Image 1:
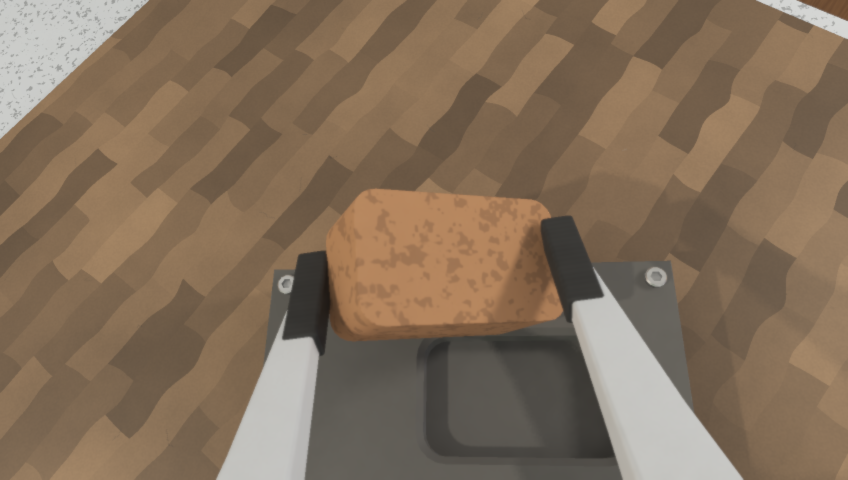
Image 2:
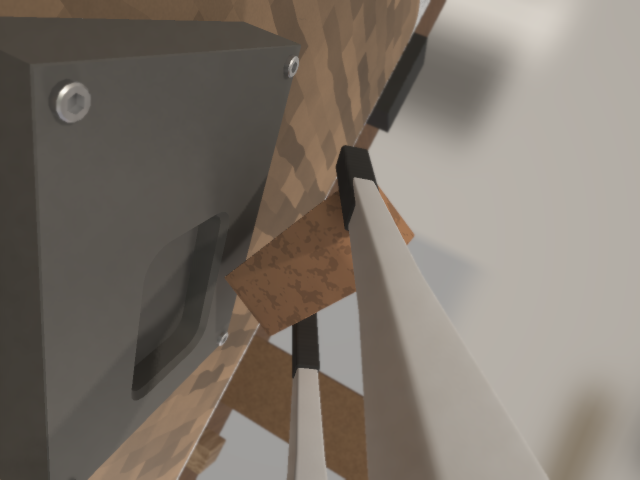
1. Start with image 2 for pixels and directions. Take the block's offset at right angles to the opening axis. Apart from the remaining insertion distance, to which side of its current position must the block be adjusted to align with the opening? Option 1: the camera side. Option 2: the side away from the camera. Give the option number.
1
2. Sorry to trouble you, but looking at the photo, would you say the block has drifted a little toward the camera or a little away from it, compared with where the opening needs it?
away
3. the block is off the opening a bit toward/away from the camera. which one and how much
away, 5.5 mm
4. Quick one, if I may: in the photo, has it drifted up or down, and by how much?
Up, 39.1 mm
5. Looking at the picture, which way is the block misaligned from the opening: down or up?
Up
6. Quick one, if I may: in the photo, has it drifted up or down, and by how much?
Up, 39.1 mm
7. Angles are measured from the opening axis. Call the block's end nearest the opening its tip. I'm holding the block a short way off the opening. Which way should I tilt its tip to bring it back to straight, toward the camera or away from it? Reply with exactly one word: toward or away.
away
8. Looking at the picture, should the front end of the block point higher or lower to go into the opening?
lower
